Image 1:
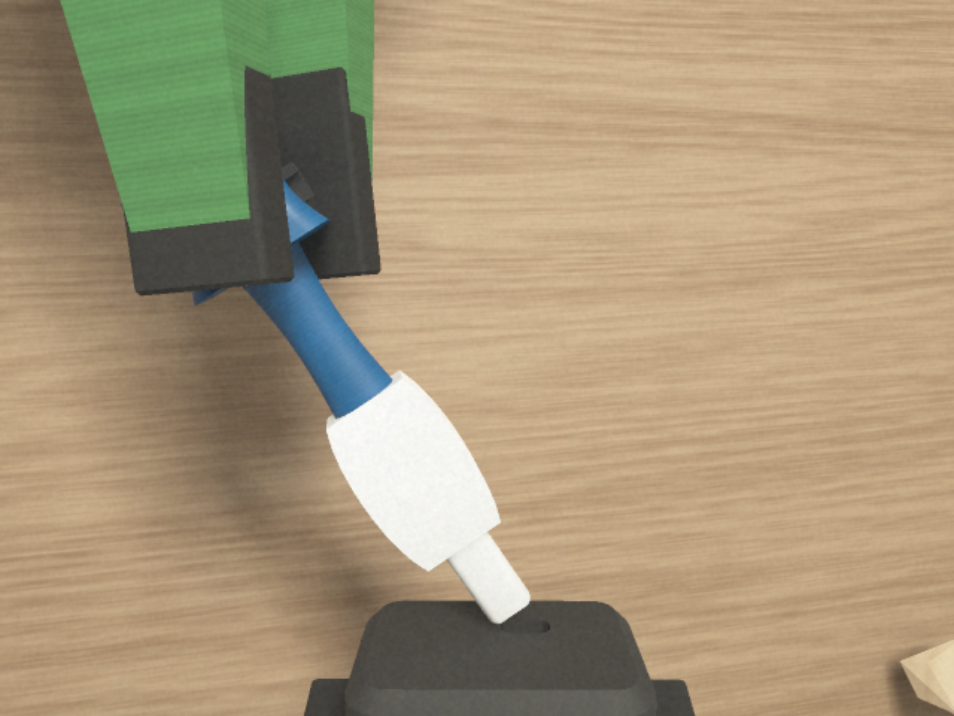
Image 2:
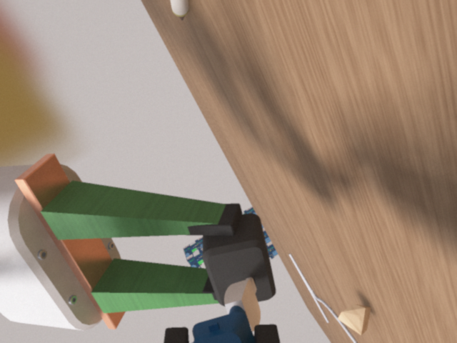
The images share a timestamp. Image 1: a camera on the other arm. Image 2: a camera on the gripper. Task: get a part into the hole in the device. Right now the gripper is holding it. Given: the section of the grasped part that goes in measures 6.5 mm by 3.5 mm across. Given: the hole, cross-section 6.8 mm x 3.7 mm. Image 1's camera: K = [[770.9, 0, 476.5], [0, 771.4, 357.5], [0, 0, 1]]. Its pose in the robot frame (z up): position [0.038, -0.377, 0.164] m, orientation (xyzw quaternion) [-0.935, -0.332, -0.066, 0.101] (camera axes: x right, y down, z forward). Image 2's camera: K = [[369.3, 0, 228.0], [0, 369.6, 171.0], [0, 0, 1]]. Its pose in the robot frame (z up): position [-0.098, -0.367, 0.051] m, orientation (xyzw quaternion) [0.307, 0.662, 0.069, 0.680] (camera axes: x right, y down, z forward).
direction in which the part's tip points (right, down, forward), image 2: [0.18, -0.02, 0.98]
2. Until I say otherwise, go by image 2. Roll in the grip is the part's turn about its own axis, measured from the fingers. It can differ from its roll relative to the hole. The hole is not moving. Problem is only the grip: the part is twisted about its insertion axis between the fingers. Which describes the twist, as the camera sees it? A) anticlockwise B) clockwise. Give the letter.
A
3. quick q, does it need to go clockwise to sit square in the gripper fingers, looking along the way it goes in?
yes
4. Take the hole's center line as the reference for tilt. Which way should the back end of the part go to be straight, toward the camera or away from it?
Away from the camera, by 32°.
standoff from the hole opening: 2.4 mm
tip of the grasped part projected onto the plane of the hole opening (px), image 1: (511, 625)
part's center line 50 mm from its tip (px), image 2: (231, 337)
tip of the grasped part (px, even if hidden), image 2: (251, 284)
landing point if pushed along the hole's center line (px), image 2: (250, 280)
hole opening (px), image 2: (251, 283)
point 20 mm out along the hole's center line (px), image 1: (526, 485)
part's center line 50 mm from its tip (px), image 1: (298, 305)
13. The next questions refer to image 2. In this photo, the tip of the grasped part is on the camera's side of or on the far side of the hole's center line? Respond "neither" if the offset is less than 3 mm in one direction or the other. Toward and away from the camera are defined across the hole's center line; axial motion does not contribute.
neither
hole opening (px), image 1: (525, 626)
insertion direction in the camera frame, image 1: [0.00, 0.99, 0.14]
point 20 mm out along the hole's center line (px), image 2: (256, 322)
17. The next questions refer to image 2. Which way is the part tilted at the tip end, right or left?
Right
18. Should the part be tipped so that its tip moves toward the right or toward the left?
Its tip should move toward the left.
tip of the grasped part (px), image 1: (511, 609)
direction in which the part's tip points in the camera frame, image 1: [0.53, 0.82, 0.22]
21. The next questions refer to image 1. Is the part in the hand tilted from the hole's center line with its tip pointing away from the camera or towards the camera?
away
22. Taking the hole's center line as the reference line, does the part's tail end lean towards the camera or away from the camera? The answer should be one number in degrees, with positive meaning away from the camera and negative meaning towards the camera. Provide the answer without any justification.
-9
